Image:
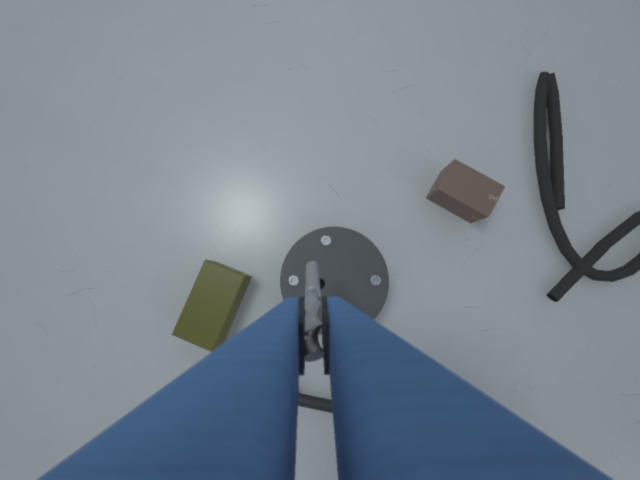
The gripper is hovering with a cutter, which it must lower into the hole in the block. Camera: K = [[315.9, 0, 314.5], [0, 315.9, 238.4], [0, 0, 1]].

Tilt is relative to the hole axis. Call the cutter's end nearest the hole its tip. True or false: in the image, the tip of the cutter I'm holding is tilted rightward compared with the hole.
False
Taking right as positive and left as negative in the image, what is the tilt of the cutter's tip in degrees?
-2°
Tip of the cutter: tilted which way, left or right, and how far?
2° to the left
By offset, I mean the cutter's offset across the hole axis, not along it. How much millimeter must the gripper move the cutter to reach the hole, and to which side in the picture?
3.4 mm to the right
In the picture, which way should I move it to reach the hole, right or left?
right
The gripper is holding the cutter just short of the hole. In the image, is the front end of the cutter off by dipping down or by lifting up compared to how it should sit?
up
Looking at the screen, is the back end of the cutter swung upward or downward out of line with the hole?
downward
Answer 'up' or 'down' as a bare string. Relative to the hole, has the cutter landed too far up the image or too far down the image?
up
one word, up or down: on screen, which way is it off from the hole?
up
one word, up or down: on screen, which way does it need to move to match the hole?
down
